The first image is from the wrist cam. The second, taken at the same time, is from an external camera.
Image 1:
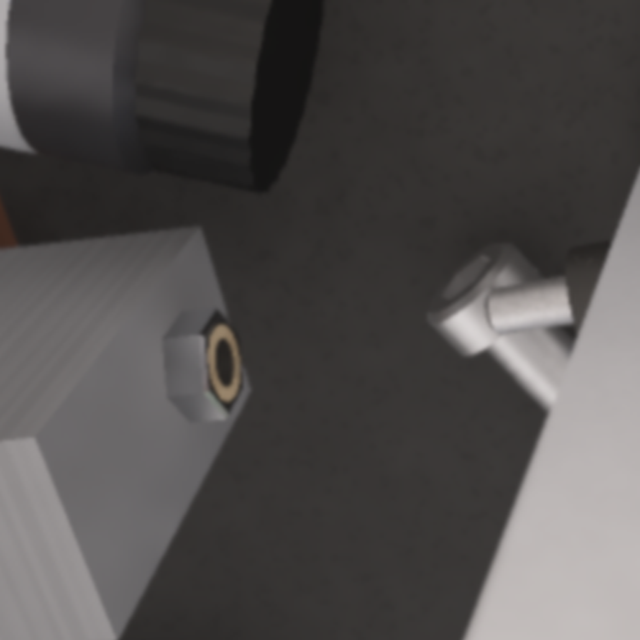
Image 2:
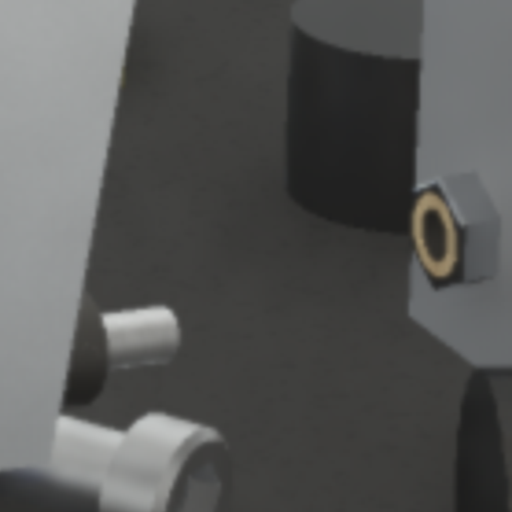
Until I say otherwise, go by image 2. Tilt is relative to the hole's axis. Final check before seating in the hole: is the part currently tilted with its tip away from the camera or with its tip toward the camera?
It is tilted with its tip 9° away from the camera.
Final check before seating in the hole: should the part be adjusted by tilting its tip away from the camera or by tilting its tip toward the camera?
It should be adjusted by tilting its tip 9° toward the camera.
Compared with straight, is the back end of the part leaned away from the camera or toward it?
Toward the camera
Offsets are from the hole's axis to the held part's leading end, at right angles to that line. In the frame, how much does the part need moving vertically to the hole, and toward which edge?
4.9 mm, toward the top edge
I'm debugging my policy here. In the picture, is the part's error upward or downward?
Downward
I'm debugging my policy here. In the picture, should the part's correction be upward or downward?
Upward
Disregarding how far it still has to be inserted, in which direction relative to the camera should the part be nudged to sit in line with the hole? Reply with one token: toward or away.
toward
